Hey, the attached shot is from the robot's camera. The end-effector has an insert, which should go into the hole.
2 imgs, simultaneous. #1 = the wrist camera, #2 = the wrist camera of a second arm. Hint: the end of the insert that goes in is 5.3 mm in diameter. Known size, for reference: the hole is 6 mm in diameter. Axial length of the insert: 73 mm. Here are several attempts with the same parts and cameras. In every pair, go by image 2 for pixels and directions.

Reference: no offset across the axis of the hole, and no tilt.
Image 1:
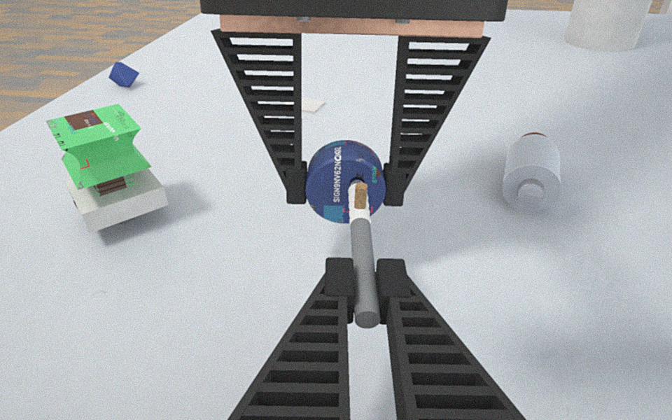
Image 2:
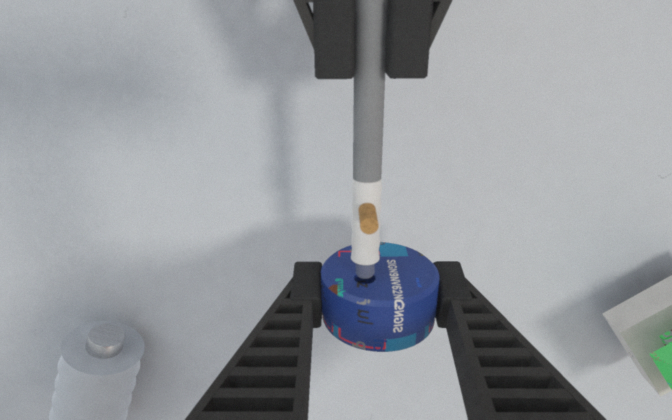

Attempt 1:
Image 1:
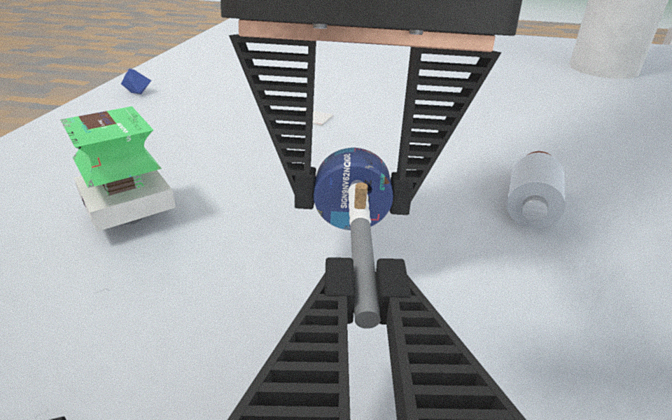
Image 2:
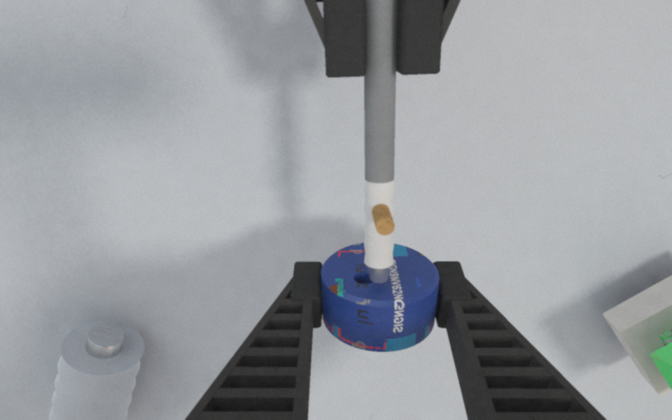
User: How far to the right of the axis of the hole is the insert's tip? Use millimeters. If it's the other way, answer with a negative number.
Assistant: 3.9
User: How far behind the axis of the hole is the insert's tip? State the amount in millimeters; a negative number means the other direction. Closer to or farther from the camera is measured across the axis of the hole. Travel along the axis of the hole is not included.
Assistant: -3.0
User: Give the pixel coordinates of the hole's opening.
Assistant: (364, 277)

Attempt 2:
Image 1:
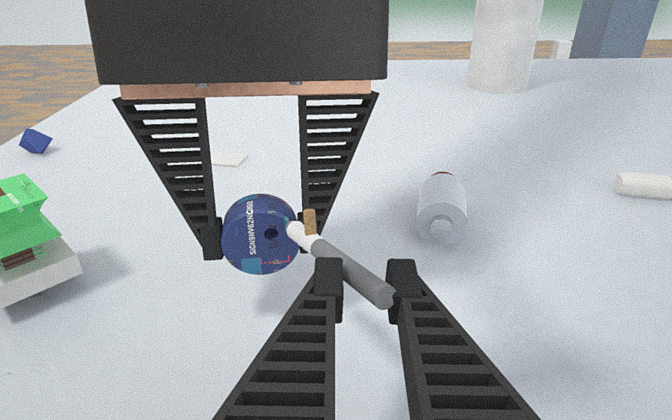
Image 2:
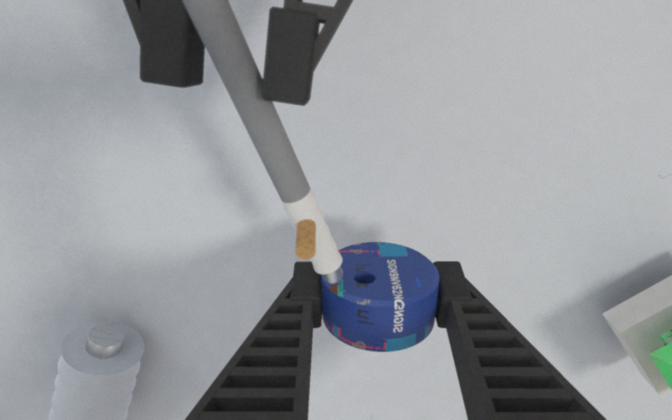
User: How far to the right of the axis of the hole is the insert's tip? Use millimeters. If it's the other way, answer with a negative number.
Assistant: -8.2
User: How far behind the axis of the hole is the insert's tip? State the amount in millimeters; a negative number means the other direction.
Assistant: -5.7
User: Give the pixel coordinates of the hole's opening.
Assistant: (364, 277)

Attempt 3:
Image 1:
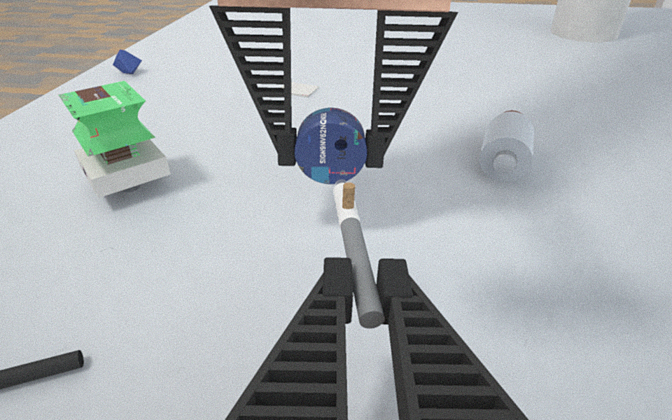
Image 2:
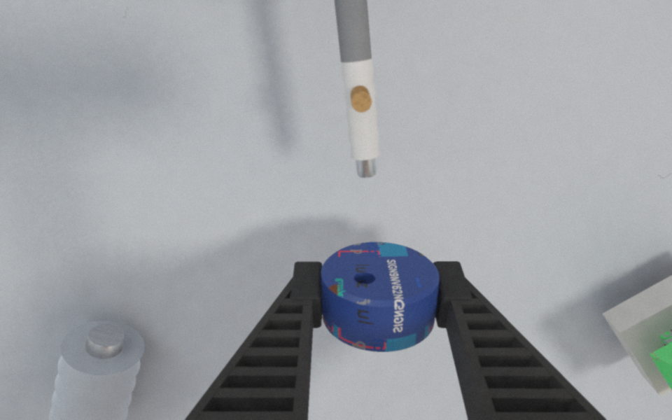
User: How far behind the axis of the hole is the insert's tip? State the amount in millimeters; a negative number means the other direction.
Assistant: 3.1
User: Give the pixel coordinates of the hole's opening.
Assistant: (364, 277)

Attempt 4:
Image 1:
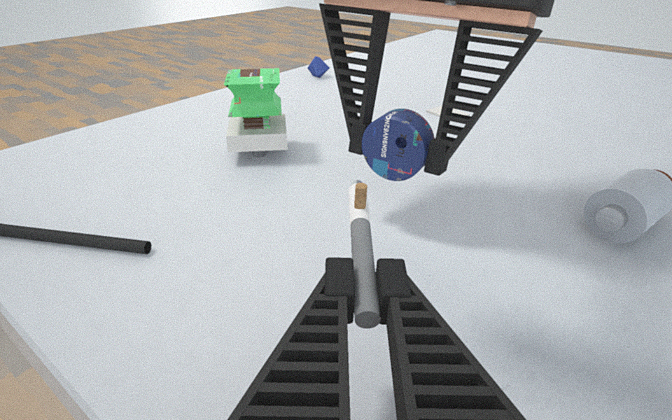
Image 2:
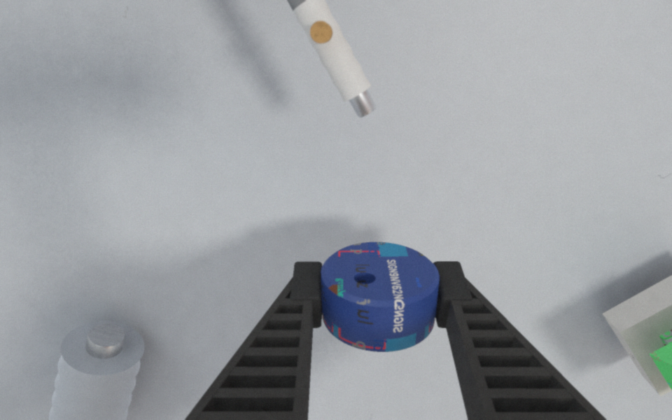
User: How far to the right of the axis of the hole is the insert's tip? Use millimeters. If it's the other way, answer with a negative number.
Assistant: -0.1
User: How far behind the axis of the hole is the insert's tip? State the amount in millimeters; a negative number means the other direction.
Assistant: 3.1
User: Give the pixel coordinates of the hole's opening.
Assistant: (364, 277)

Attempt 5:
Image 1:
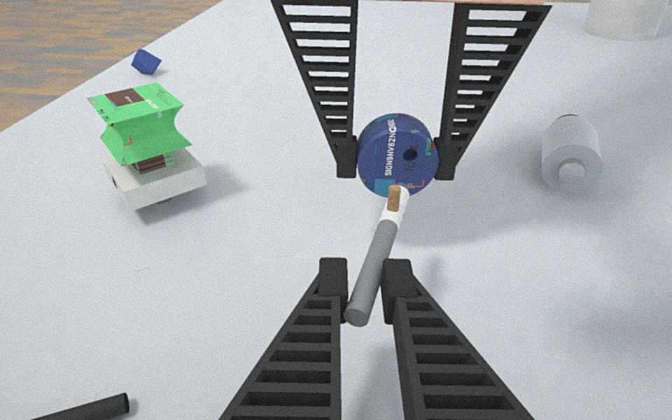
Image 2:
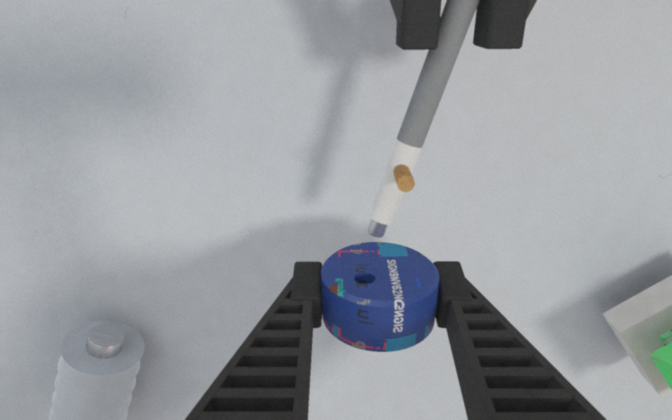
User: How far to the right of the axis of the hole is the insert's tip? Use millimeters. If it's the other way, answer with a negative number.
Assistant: 2.6
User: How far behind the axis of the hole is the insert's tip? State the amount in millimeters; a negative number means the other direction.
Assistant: 10.5
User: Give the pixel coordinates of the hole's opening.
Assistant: (364, 277)
